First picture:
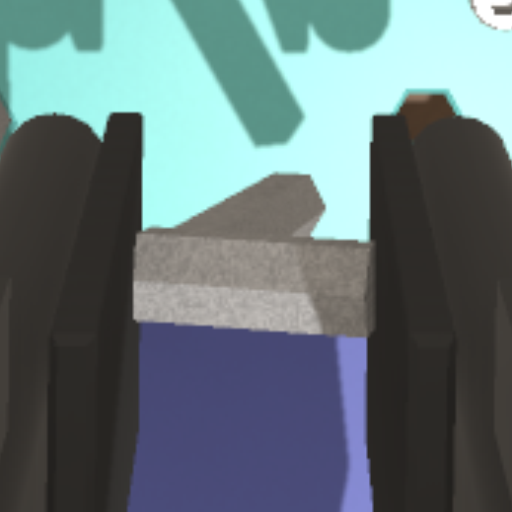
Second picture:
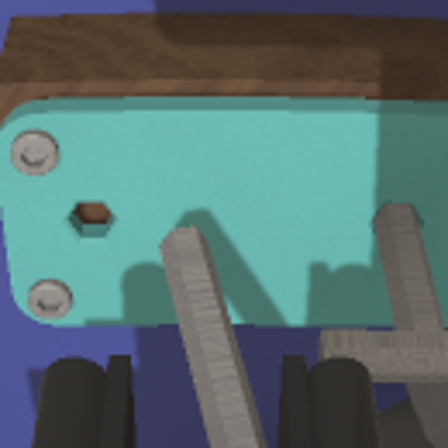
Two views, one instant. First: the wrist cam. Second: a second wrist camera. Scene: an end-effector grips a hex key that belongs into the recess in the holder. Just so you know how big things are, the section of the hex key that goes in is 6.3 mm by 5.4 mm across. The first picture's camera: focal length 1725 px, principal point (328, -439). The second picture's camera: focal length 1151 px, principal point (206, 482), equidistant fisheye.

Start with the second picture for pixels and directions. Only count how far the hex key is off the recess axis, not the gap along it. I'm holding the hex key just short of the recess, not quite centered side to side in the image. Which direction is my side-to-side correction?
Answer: Leftward.
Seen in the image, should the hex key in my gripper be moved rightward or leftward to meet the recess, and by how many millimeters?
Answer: Leftward, 12.1 mm
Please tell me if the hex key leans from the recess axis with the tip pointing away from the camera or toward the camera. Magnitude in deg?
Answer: toward, 13°
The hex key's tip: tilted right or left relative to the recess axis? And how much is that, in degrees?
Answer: left, 14°
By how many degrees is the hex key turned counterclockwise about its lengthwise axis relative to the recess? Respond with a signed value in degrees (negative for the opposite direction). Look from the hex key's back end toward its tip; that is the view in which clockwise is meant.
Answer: 0
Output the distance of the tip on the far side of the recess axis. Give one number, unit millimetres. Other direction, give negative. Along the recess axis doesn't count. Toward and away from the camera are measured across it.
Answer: -5.0
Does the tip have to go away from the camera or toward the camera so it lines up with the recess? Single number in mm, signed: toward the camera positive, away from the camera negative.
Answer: -5.0
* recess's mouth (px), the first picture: (426, 125)
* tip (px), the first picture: (291, 205)
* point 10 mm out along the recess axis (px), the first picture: (437, 166)
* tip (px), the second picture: (182, 239)
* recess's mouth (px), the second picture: (91, 222)
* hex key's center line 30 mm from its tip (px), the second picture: (236, 436)
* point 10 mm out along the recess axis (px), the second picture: (85, 264)
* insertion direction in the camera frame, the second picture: [0.00, -0.72, 0.69]
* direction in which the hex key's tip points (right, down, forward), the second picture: [-0.21, -0.85, 0.47]
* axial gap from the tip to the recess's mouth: 9.8 mm
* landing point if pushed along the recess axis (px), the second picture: (183, 198)
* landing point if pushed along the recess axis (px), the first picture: (290, 163)
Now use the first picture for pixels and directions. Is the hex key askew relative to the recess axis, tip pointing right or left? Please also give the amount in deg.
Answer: right, 10°
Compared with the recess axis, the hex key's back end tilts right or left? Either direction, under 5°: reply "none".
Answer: left
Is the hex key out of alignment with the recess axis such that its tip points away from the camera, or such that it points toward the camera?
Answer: away
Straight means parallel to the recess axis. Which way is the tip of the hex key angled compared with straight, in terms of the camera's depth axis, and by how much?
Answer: Away from the camera, 16°
